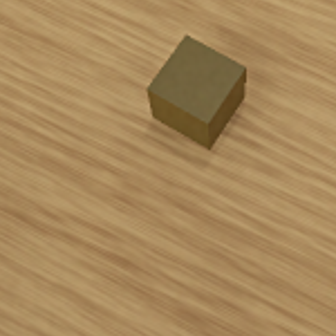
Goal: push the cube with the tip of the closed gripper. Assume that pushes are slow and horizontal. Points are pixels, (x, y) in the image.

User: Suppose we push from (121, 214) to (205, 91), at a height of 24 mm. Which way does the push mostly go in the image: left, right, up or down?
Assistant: up

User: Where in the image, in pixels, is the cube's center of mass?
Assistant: (198, 92)

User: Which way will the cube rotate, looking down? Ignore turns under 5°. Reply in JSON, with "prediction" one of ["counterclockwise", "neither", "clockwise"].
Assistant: {"prediction": "counterclockwise"}
